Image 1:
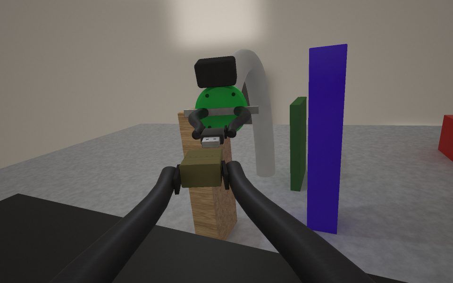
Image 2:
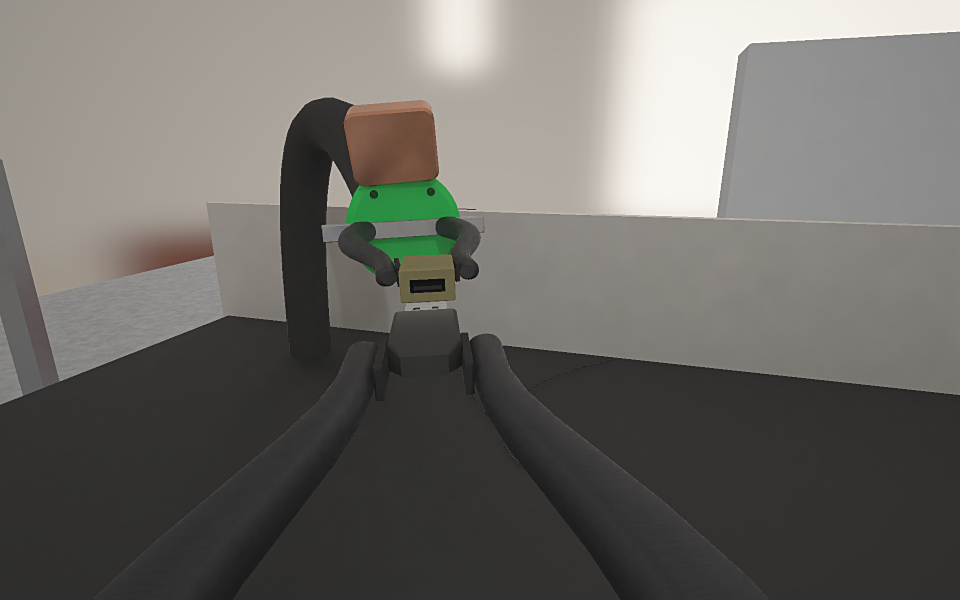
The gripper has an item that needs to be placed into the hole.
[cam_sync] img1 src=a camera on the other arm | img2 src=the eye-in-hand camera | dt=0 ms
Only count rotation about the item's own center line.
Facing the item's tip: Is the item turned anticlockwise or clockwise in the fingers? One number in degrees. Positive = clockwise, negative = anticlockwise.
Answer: 0
